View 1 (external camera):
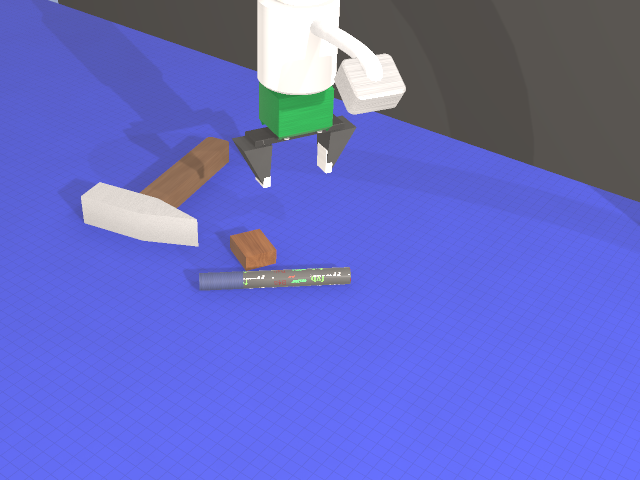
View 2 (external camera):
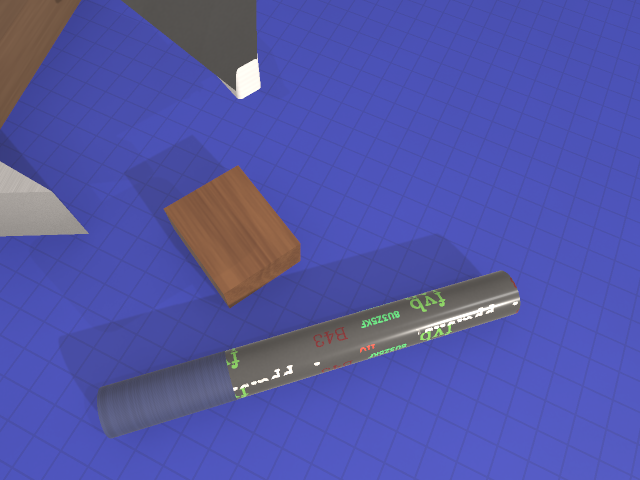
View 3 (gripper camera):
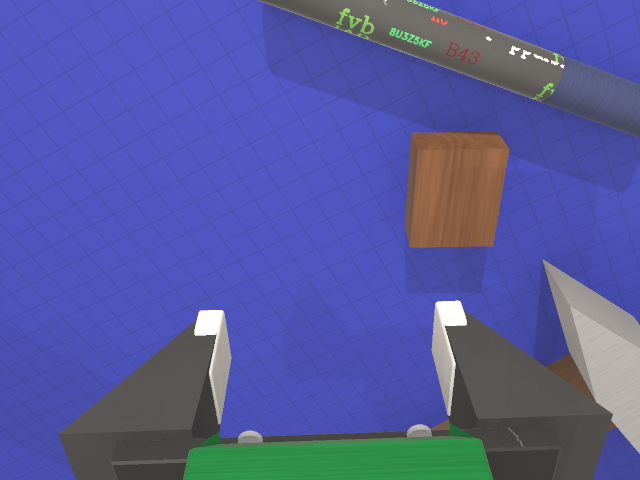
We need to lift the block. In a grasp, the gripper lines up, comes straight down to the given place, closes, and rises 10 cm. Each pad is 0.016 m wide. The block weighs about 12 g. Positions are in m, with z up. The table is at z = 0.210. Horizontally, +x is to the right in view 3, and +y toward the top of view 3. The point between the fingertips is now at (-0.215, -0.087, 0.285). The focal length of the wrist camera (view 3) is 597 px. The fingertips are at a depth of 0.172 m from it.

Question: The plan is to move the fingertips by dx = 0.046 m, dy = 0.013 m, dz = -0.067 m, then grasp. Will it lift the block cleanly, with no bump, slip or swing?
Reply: Yes

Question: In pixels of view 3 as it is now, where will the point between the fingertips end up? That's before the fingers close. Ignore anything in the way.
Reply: (450, 185)
